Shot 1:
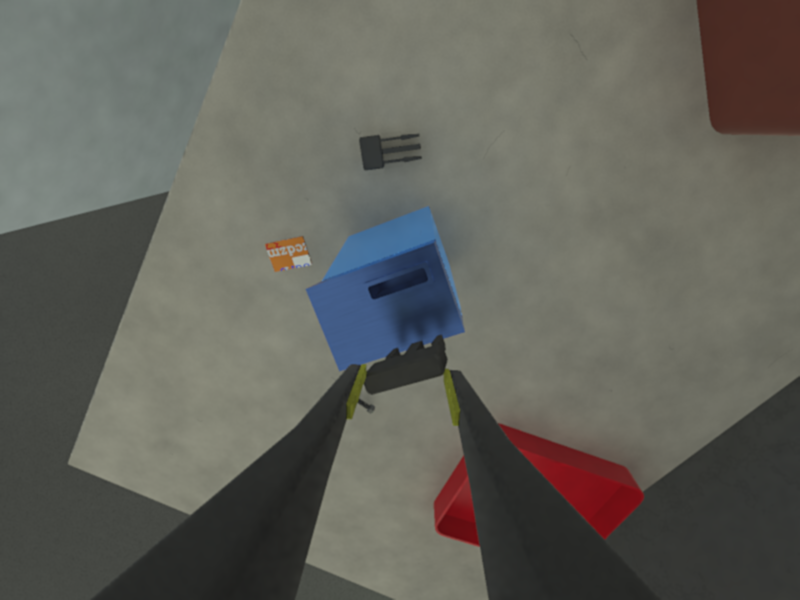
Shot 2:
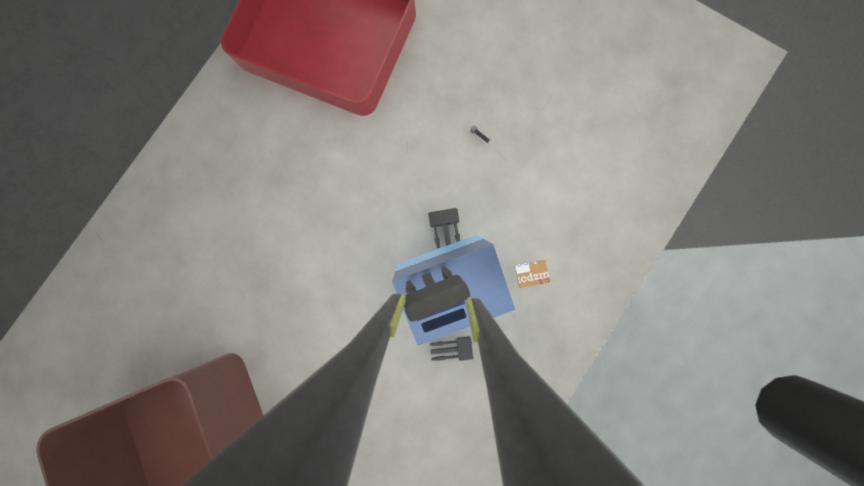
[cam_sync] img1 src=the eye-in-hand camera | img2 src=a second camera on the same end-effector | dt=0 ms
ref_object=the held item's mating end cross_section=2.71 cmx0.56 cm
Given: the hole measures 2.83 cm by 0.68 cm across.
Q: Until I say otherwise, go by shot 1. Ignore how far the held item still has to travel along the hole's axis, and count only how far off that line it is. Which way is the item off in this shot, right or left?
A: It's off to the right.
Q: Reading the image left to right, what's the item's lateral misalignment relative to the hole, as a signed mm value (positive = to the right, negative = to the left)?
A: +19.3 mm
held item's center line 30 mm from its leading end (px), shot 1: (406, 368)
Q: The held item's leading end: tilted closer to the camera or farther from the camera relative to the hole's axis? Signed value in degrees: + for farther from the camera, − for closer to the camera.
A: +1
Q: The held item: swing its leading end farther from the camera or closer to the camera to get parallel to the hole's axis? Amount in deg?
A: closer, 1°
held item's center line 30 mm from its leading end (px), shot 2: (435, 296)
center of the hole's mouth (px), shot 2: (443, 320)
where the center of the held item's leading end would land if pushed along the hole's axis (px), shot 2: (426, 275)
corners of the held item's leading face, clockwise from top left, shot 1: (392, 348), (441, 334), (445, 345), (396, 359)
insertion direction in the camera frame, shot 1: [0.11, -0.21, 0.97]
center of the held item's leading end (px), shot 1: (418, 347)
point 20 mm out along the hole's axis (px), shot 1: (391, 292)
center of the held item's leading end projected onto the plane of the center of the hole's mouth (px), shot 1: (419, 343)
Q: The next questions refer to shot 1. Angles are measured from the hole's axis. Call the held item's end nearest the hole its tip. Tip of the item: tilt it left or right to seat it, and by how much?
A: Left by 7°
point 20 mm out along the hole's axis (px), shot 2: (447, 334)
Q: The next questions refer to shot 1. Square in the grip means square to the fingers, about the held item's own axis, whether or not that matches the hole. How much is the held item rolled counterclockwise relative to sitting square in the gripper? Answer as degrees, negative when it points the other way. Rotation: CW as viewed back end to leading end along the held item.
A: +23
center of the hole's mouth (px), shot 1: (397, 284)
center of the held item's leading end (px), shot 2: (427, 277)
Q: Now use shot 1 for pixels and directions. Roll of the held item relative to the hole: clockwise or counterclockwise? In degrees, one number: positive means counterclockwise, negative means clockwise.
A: 0
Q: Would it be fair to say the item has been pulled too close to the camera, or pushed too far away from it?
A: pushed
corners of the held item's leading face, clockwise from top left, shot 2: (405, 281), (444, 265), (447, 274), (409, 289)
